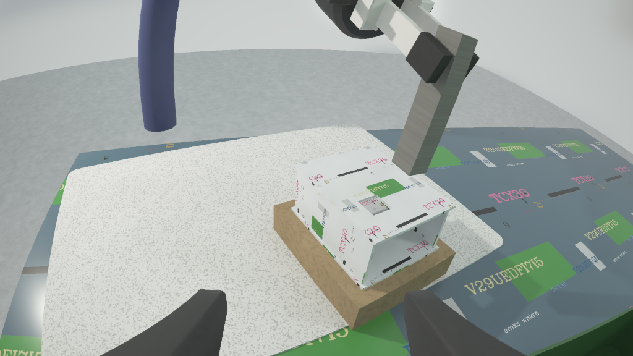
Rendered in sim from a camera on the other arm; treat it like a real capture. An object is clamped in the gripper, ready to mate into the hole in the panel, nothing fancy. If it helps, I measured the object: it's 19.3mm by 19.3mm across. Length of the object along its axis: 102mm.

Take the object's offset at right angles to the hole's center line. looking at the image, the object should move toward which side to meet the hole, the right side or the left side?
the left side

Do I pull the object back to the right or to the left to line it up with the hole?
left

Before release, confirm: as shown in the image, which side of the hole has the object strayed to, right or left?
Right

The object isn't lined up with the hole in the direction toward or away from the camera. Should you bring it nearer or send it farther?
Nearer

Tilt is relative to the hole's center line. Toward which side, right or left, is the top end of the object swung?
right
